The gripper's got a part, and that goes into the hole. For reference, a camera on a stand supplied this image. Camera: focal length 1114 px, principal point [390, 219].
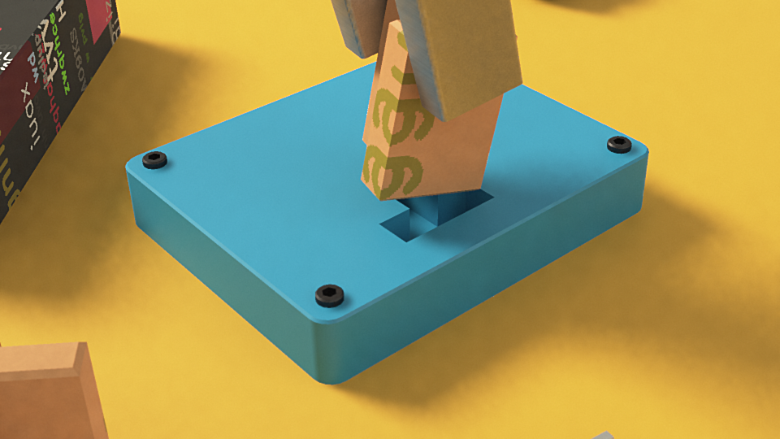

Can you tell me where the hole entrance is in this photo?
[412, 194]

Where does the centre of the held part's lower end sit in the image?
[402, 169]

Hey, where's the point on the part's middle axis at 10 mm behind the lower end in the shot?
[411, 123]

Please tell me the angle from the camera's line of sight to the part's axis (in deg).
63

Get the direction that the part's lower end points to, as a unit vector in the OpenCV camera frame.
[-0.17, 0.85, 0.50]

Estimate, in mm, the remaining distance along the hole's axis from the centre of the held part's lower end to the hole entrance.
4 mm

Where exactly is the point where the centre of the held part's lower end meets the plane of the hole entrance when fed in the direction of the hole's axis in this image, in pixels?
[402, 185]

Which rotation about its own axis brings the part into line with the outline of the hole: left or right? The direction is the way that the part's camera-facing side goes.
right

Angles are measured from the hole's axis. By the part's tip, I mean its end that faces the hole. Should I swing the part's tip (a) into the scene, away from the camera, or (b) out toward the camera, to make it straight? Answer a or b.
a

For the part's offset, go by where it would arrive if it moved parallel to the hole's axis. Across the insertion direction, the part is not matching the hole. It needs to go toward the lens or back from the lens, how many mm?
Toward the lens, 3 mm.

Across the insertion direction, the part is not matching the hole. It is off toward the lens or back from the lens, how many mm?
Back from the lens, 3 mm.

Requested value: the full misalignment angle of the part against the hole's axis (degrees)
12

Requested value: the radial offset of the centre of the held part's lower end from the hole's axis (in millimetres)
4
